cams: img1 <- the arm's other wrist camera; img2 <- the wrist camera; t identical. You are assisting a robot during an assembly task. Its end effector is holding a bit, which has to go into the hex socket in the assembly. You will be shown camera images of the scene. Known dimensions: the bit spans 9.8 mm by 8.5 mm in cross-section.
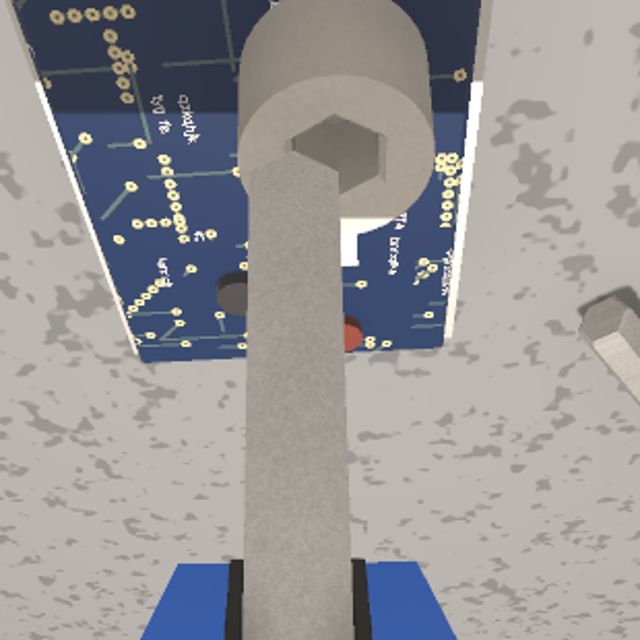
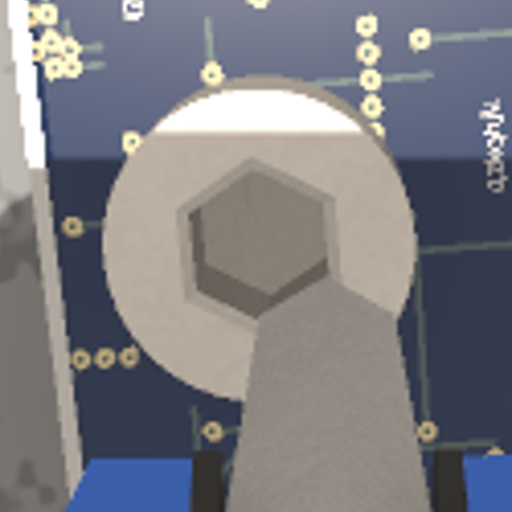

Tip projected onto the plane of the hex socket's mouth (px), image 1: (293, 122)

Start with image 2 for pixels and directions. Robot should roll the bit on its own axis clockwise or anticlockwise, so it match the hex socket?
anticlockwise

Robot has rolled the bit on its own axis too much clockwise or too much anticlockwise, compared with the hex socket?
clockwise
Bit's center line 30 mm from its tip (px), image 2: (328, 481)
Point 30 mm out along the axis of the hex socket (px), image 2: (240, 339)
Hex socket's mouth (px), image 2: (259, 249)
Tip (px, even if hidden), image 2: (327, 351)

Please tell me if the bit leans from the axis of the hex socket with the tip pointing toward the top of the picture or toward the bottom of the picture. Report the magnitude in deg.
0°
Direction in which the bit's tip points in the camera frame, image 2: [-0.01, -0.31, 0.95]
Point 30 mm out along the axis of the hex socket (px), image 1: (343, 400)
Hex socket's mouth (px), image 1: (336, 163)
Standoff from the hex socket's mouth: 8.8 mm
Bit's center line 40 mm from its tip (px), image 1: (297, 555)

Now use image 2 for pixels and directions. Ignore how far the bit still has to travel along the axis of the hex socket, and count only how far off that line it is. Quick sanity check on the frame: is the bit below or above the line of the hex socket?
Below
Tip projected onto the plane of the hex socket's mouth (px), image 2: (326, 324)
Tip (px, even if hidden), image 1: (294, 187)

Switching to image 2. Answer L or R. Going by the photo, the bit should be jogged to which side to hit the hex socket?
L
